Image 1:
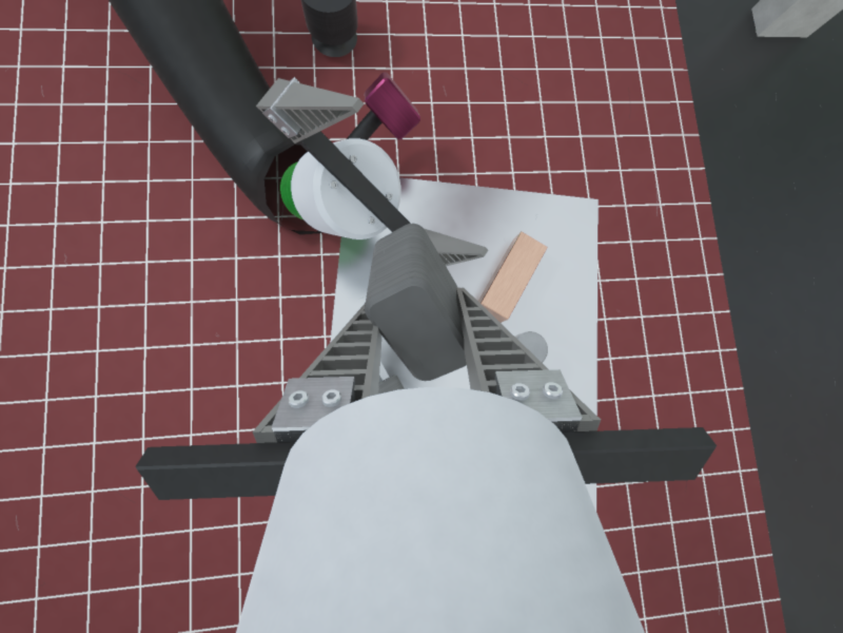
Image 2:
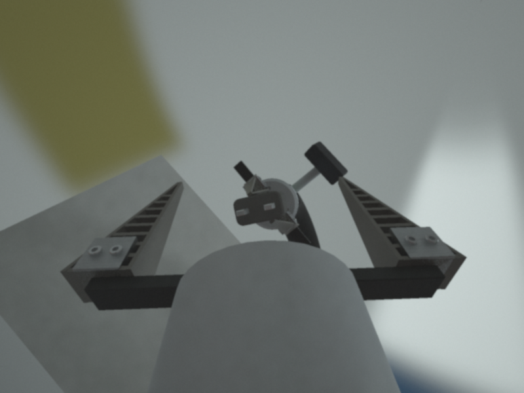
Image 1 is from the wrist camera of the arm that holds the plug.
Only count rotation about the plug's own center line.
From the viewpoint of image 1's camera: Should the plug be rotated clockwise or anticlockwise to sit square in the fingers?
clockwise
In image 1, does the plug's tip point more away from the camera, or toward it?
away
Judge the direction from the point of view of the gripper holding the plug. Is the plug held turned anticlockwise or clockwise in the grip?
anticlockwise
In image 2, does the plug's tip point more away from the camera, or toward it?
toward
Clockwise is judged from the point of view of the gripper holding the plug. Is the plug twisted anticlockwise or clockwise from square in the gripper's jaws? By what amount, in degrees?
anticlockwise, 28 degrees
